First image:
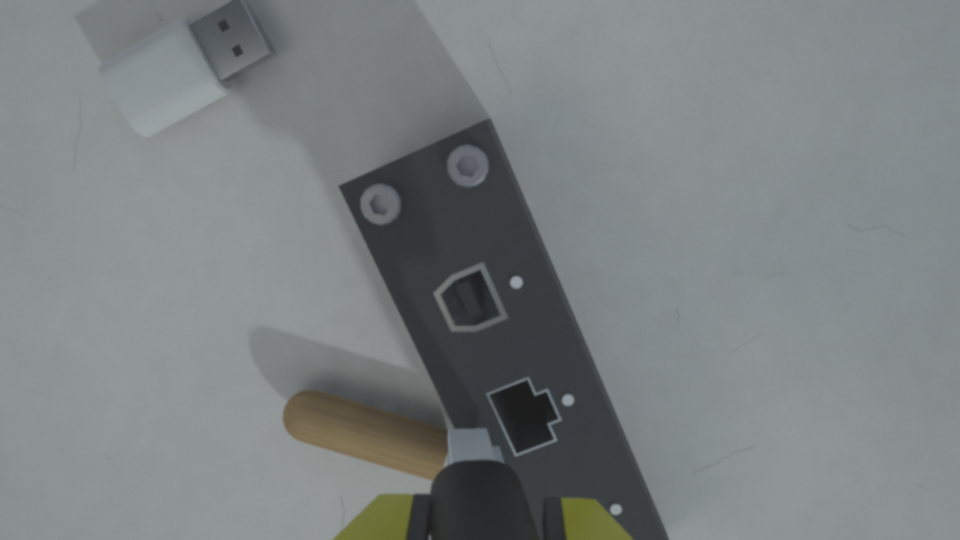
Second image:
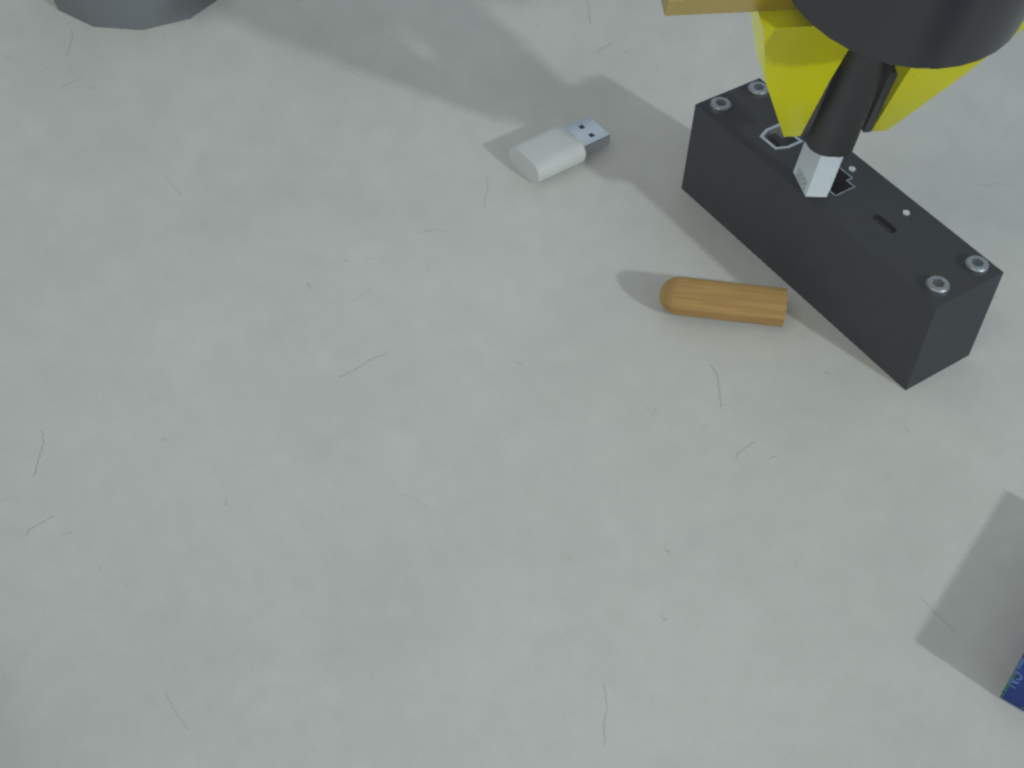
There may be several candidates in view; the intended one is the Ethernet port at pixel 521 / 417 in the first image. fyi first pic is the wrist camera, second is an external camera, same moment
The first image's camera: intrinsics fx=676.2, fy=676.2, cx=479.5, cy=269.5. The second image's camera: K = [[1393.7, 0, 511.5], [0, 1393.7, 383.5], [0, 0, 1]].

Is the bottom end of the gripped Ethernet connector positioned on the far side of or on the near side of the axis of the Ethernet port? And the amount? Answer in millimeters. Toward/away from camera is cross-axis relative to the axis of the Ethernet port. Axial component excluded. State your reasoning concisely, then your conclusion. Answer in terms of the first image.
The first image: tip at (466, 460), Ethernet port at (521, 417)
The second image: tip at (809, 185), Ethernet port at (830, 179)
Let g be the gap along the axis, d the offset away from the first image's camera, and s the offset to the right in the first image
s ≈ -9.3 mm
In the first image it looks 6.9 mm out along the axis: 0.43 g + 0.9 d + 0.08 s = 6.9
In the second image it looks -3.0 mm out along the axis: 0.78 g - 0.56 d + 0.28 s = -3.0
Solving: g = 4.2 mm, d = 6.5 mm
So: far side, 6.5 mm
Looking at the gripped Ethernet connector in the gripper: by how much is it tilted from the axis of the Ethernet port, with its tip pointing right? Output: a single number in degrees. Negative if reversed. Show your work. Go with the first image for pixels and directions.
Tip at (466, 460)
20 mm back along its center line: (478, 522)
If it were straight, that would be at (458, 529)
The difference has a component of 19.5 px right
At about 6.96 px/mm, that's 19.5 / 6.96 = 2.8 mm
Its back end leans asin(2.8 / 20) = 8° that way, so its tip points left
So: -8
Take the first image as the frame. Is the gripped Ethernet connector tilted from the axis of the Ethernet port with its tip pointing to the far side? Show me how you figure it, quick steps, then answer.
If it were straight, the gripped Ethernet connector would be seen about 29° from end-on
It's seen about 26° from end-on
Its back end leans 29 - 26 = 3° to the near side, so its tip points to the far side
So: yes
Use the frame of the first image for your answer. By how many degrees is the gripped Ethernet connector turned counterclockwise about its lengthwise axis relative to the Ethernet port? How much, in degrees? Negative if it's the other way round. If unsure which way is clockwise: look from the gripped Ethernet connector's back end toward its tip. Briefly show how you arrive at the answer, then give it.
Across its tip, its midline runs from (441, 461) to (492, 459)
Matched to the Ethernet port, that would run from (443, 470) to (490, 449)
So it's rolled about 25° clockwise
So: -25
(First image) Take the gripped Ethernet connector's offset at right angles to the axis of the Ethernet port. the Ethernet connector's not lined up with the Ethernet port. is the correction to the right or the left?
to the right
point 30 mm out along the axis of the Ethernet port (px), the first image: (526, 516)
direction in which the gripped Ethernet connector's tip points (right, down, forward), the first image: [-0.10, -0.17, 0.98]
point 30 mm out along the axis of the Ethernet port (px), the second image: (852, 97)
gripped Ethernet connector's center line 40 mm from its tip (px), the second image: (855, 66)
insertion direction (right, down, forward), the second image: [-0.04, 0.66, 0.75]
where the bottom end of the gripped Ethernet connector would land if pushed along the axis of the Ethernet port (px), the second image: (806, 195)
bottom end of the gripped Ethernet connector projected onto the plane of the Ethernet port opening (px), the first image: (468, 448)
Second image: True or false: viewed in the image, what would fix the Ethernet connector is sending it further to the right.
True
